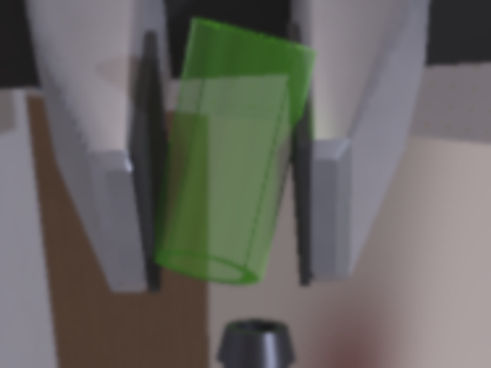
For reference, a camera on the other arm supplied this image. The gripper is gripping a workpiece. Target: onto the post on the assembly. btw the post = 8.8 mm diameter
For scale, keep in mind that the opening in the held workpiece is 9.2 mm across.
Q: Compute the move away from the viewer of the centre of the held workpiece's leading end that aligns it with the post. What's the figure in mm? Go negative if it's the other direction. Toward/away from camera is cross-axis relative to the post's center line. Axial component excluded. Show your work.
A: Leading end at (205, 266), post at (256, 326)
Gap along the axis ≈ 3.5 mm
Pushed straight on, it lands at (205, 297)
Its miss has a component of 28.6 px away from the viewer
Scale that way ≈ 2.14 px/mm
Offset = 28.6 / 2.14 = 13.4 mm
=> -13.4
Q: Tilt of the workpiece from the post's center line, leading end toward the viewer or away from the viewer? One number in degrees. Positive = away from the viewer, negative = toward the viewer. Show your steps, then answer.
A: If it were straight, the workpiece would be seen about 79° from end-on
It's seen about 77° from end-on
Its back end leans 79 - 77 = 2° toward the viewer, so its leading end points away from the viewer
=> 2
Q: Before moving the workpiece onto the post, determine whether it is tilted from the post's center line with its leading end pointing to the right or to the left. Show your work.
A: Leading end at (205, 266)
20 mm back along its center line: (244, 85)
If it were straight, that would be at (204, 79)
The difference has a component of 39.9 px to the right
At about 9.24 px/mm, that's 39.9 / 9.24 = 4.3 mm
Its back end leans asin(4.3 / 20) = 12° that way, so its leading end points to the left
=> left
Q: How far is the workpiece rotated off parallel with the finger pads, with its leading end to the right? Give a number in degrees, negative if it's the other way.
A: -16
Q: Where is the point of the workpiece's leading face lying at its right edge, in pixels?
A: (262, 280)
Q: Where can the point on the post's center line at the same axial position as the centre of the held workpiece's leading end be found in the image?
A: (257, 293)
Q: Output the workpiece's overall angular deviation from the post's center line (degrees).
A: 13 degrees
